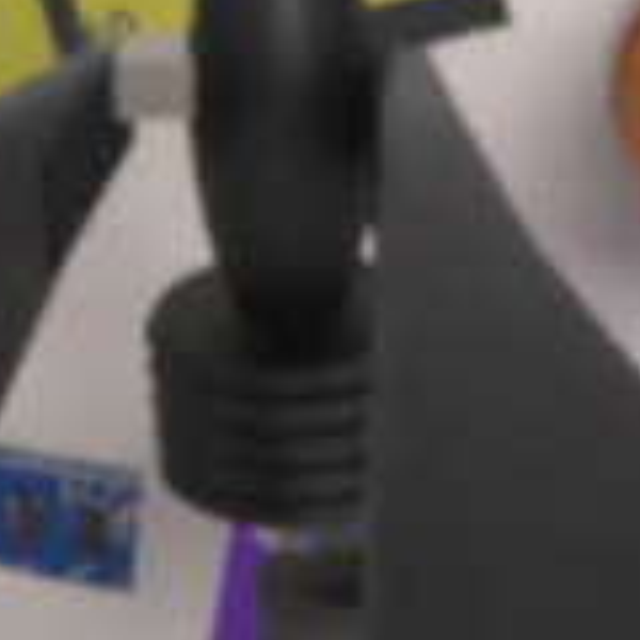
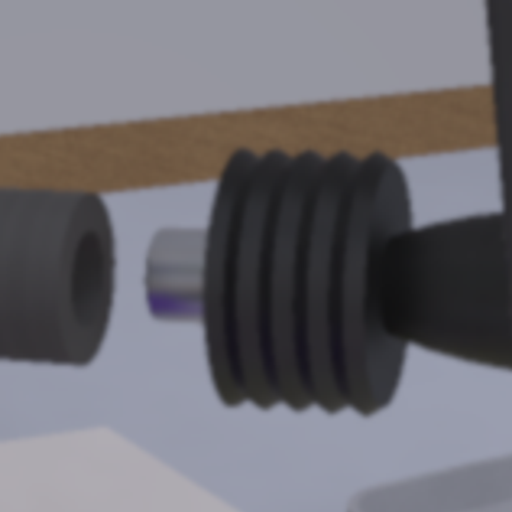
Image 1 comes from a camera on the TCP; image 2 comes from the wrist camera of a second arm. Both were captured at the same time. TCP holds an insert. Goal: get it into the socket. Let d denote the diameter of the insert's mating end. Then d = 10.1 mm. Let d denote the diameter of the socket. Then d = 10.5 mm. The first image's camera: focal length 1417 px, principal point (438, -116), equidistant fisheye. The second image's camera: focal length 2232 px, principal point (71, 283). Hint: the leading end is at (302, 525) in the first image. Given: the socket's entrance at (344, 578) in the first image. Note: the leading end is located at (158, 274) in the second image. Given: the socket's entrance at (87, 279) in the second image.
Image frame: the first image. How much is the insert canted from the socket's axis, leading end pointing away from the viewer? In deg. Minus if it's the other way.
+1
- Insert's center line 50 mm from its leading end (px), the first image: (279, 46)
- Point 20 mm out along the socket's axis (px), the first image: (337, 411)
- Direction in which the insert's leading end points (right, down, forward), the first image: [0.01, 0.99, 0.16]
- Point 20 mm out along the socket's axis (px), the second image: (270, 290)
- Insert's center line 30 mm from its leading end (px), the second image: (438, 287)
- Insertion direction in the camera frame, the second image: [-0.94, -0.06, 0.33]
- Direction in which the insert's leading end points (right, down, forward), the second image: [-0.94, -0.05, 0.34]
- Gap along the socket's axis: 7 mm
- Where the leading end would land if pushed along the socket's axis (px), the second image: (100, 270)
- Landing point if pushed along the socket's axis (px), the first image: (305, 578)
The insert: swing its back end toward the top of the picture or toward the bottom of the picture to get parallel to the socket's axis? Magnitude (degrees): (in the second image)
Down, 1°
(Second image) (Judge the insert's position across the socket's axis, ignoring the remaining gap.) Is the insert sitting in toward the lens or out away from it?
out
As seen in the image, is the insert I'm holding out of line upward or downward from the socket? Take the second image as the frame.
upward
